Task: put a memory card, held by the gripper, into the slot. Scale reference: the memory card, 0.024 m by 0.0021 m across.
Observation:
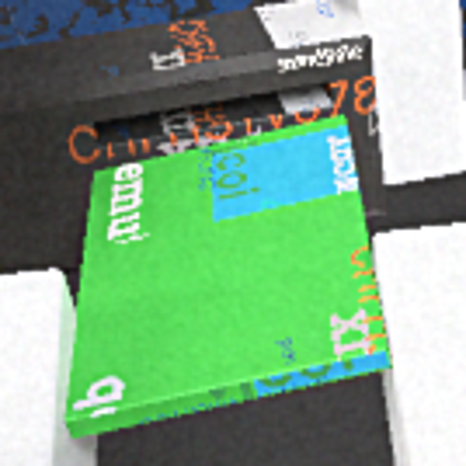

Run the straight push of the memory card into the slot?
Not yet. Tilt the memory card's back end 10° right and 7° towards the camera, pivoting on its leading end. Twist it 8° clockwise, as seen from its back end. Shift the memory card 0.7 mm right and 1.5 mm away from the camera. Then guide it straight in.

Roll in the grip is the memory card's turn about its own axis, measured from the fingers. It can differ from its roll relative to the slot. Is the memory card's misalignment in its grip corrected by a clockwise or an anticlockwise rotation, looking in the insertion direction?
Clockwise

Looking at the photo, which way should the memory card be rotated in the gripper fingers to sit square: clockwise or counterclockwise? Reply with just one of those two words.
clockwise
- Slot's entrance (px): (216, 114)
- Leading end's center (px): (221, 151)
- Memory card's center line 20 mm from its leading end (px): (225, 288)
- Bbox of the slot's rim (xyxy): [94, 82, 333, 147]
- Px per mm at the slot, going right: 9.7
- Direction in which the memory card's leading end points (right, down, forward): [-0.08, -0.49, 0.87]
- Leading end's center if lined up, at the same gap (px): (233, 162)
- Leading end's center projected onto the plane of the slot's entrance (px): (205, 104)
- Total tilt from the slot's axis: 12°
